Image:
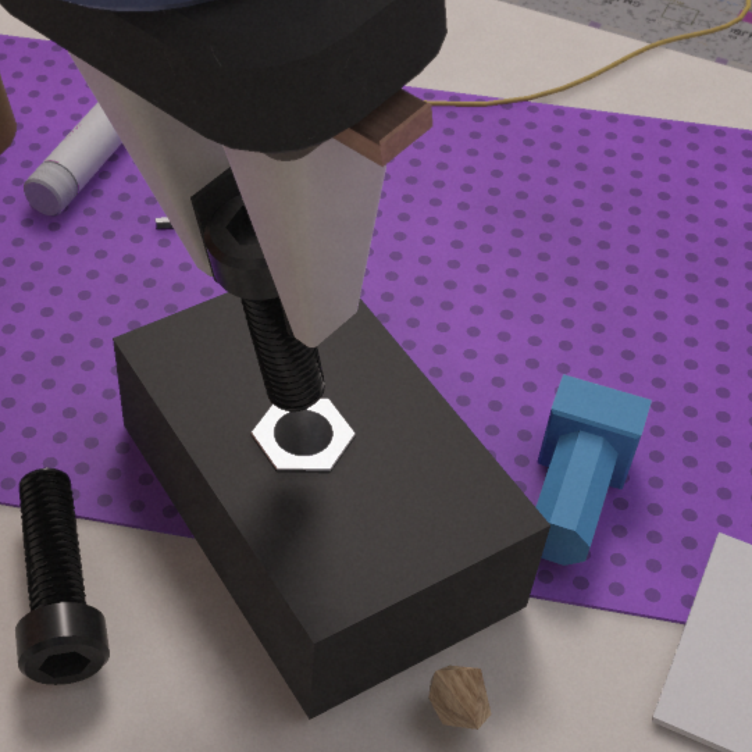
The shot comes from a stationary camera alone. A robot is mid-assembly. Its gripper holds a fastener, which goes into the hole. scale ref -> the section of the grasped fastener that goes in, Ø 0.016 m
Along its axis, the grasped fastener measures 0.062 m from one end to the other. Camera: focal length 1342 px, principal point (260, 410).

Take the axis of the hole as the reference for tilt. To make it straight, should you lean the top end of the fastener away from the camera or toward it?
away
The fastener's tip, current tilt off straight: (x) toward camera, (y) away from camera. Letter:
y
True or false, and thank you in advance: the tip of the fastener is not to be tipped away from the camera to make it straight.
True
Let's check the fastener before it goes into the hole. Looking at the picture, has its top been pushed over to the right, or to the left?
Left
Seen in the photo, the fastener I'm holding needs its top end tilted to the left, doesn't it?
No
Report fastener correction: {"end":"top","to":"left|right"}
{"end":"top","to":"right"}
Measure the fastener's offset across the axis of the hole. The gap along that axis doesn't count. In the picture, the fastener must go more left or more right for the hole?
More right
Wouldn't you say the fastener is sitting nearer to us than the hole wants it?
Yes
